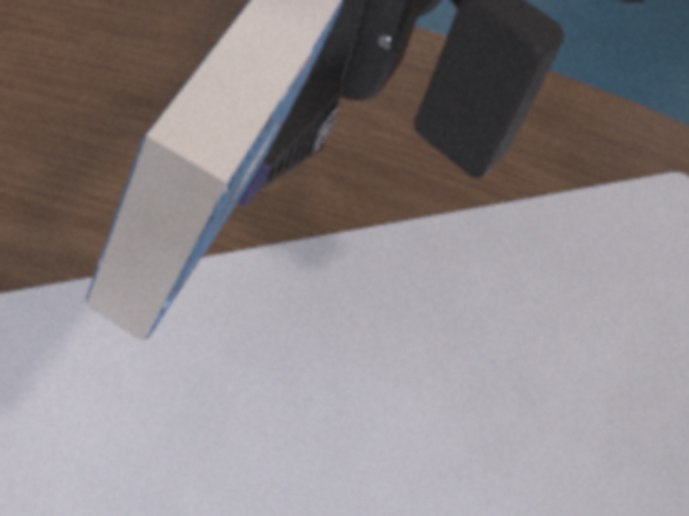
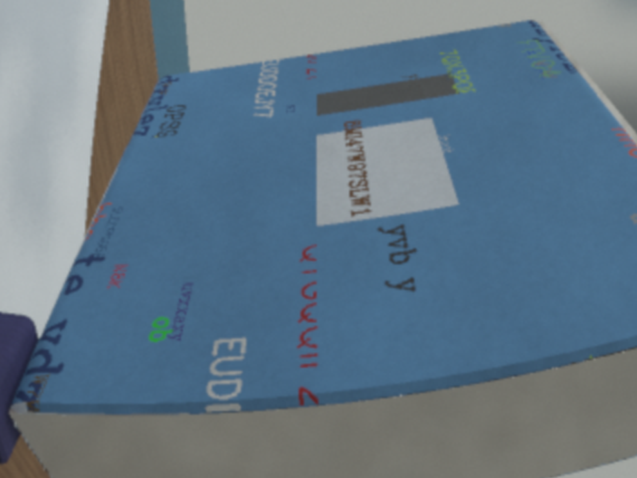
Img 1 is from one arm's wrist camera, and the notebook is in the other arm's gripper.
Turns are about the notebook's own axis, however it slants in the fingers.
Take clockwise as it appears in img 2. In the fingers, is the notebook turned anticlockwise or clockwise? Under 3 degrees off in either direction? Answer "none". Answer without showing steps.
Anticlockwise
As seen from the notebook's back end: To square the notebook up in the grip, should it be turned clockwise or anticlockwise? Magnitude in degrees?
Clockwise, 9 degrees
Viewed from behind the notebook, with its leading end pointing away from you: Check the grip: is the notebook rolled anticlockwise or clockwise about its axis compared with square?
Anticlockwise
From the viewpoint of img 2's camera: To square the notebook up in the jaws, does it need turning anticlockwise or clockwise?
Clockwise
